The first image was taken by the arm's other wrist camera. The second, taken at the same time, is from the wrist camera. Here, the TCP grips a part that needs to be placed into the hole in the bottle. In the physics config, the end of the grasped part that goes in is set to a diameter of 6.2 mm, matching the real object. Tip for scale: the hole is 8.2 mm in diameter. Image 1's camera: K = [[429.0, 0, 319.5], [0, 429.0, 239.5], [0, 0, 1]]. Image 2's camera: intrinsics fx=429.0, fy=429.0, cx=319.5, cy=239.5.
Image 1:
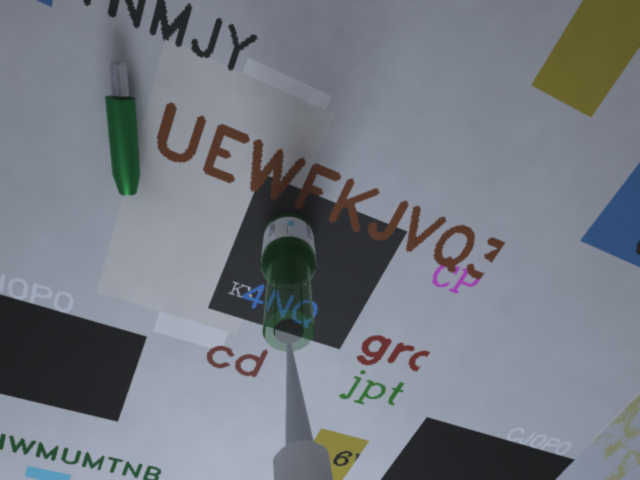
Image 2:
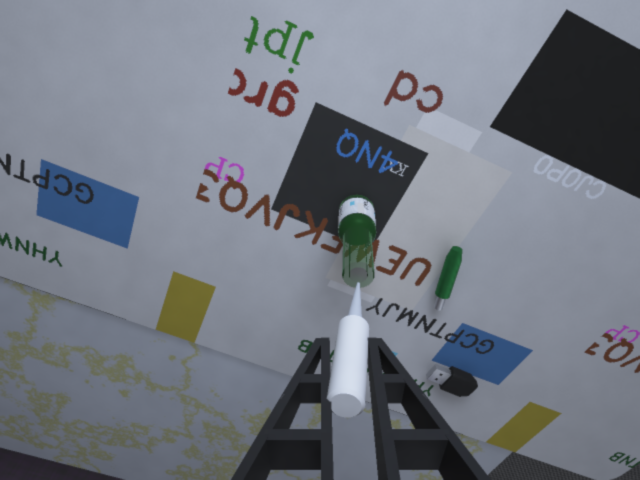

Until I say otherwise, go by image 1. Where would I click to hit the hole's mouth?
(288, 331)
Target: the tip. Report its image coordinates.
(289, 344)
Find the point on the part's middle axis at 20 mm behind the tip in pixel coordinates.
(296, 411)
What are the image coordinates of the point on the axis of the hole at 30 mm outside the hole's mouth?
(288, 422)
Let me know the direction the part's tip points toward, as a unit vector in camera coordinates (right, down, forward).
[-0.14, -0.53, 0.84]
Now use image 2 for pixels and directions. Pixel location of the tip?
(358, 283)
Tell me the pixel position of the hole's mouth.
(358, 275)
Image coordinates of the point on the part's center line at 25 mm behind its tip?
(354, 318)
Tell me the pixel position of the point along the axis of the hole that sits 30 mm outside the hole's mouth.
(359, 322)
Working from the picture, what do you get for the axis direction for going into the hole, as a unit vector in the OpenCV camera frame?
[0.06, -0.52, 0.85]
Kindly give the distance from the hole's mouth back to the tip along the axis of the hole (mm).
5.8
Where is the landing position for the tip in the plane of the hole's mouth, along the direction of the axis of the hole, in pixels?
(358, 275)
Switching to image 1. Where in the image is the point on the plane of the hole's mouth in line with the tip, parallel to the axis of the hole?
(289, 330)
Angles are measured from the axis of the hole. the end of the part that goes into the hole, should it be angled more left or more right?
right
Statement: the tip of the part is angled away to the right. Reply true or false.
false
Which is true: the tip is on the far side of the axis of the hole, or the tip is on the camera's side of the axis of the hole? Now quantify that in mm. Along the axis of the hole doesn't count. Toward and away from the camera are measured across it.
0.2 mm to the camera's side
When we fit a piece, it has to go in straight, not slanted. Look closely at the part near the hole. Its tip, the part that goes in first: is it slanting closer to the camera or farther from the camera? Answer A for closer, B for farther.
A
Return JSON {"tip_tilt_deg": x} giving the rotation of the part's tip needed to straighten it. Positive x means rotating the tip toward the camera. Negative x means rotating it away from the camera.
{"tip_tilt_deg": -6}
